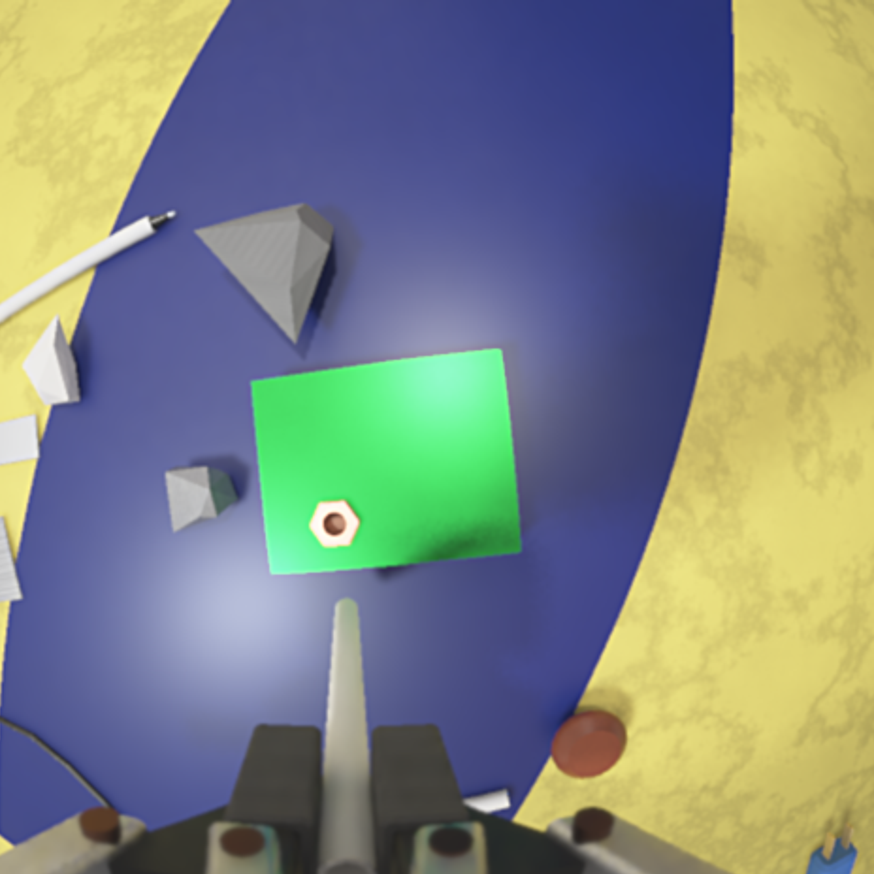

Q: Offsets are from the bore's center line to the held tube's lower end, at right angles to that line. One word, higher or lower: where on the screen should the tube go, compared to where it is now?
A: higher
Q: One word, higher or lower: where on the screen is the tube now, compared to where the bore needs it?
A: lower
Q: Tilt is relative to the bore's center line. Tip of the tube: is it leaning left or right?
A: Left.
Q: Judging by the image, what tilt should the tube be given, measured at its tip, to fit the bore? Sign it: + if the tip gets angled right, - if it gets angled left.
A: 9.4°
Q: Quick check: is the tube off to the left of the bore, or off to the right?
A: It's off to the right.
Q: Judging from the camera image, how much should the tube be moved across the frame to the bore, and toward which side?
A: 4.2 mm toward the left
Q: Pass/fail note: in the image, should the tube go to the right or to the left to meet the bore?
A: To the left
